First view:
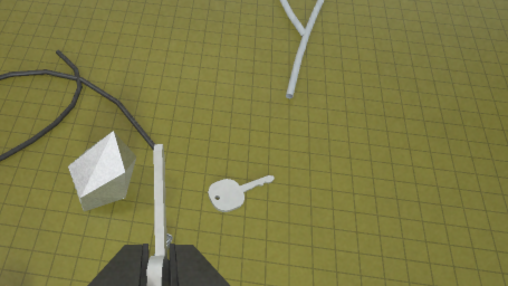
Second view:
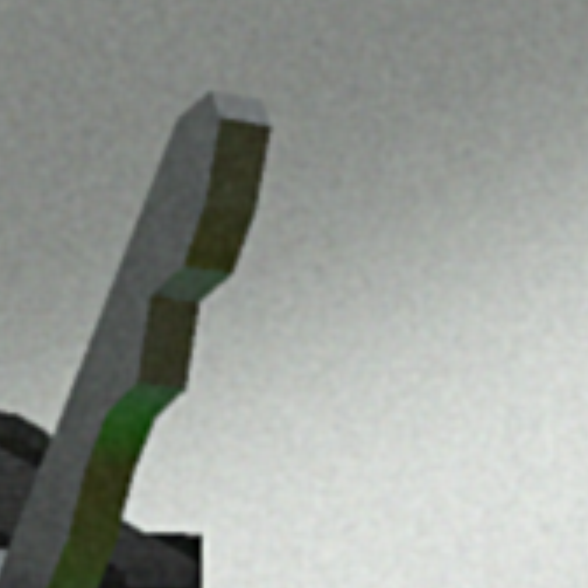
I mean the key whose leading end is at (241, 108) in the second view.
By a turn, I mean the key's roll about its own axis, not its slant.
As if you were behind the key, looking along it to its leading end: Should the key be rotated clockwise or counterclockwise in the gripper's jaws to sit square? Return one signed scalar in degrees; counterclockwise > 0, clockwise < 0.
-8

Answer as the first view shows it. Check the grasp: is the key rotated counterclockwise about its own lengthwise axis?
yes
